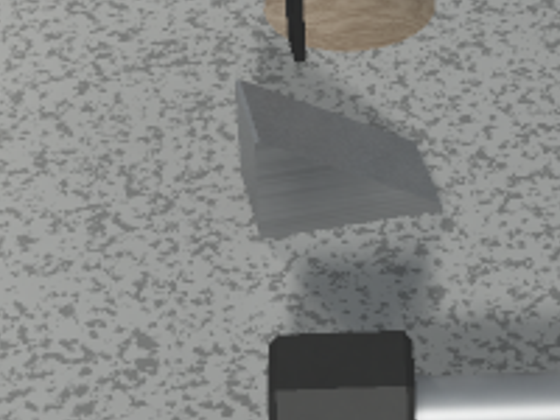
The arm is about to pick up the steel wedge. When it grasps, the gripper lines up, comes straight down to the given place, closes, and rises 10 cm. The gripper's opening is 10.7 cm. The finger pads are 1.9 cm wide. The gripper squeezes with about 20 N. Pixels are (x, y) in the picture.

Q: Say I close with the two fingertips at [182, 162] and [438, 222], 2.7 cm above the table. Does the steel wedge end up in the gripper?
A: No
